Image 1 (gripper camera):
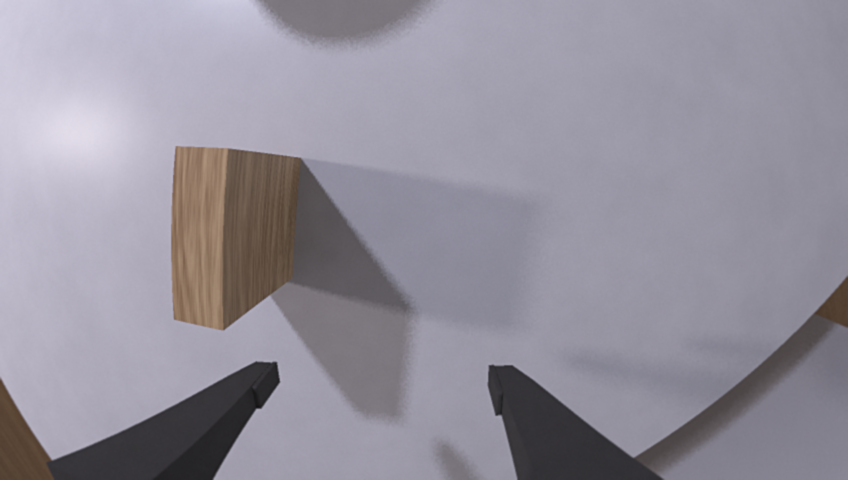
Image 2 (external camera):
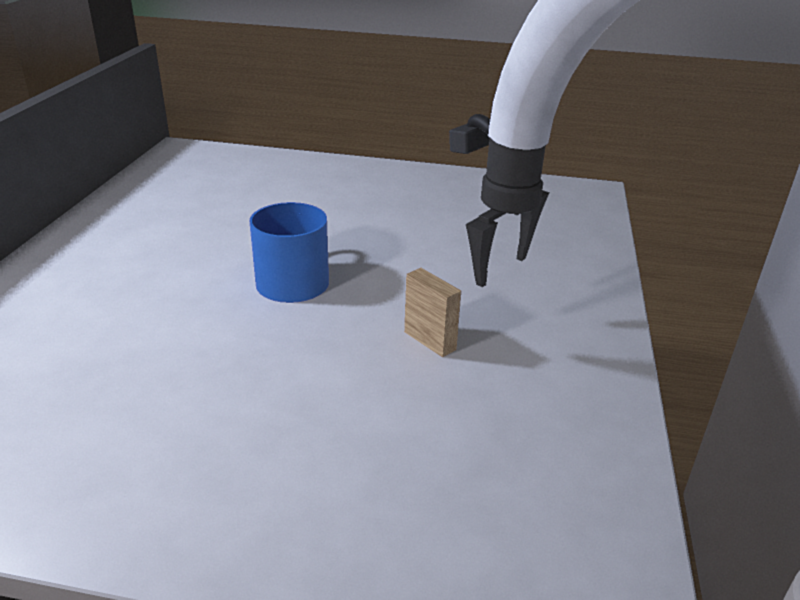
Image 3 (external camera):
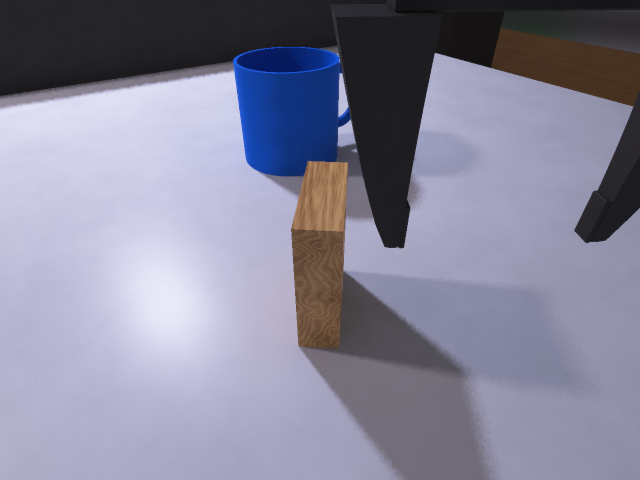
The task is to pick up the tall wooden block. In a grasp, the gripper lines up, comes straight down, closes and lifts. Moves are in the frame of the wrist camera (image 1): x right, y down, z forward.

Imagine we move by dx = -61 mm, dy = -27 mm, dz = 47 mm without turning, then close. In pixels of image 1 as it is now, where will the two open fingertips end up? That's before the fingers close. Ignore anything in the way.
[194, 275] and [330, 277]

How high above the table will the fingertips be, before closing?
31 mm

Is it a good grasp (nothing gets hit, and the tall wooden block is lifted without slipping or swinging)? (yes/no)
yes
